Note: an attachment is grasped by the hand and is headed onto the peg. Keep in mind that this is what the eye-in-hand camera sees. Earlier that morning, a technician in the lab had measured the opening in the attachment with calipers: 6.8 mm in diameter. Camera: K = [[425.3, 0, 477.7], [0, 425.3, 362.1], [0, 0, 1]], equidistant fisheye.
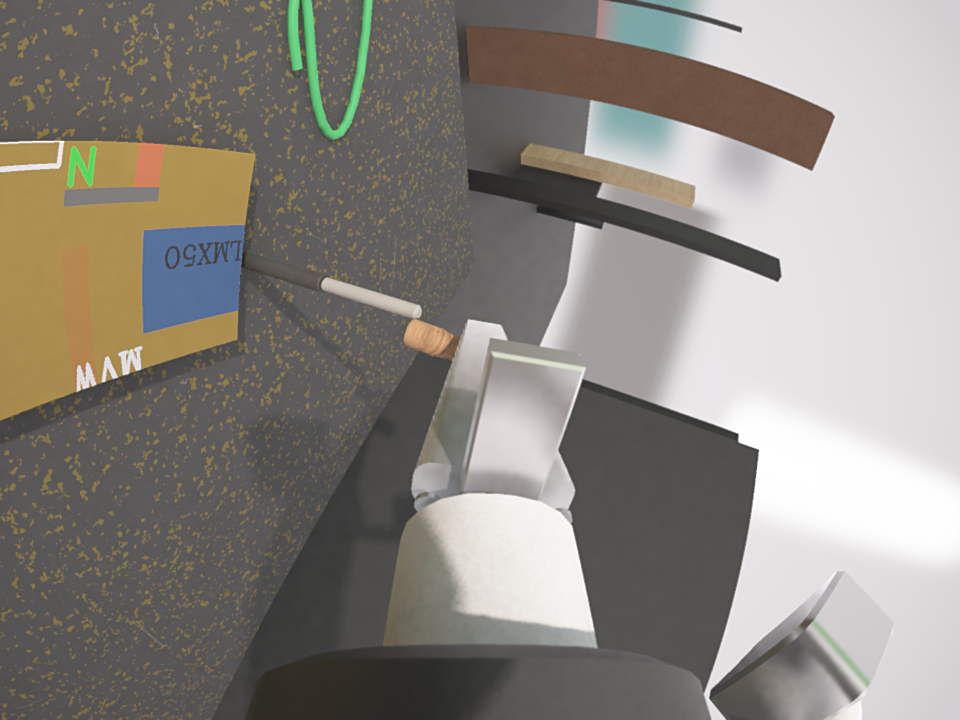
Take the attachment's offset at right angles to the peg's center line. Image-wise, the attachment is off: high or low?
Low
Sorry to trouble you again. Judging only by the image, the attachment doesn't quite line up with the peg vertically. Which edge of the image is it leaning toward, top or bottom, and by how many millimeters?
Bottom, 9 mm
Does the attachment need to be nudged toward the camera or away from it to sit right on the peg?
Away from it
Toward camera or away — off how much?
3 mm toward the camera.
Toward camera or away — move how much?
3 mm away from the camera.
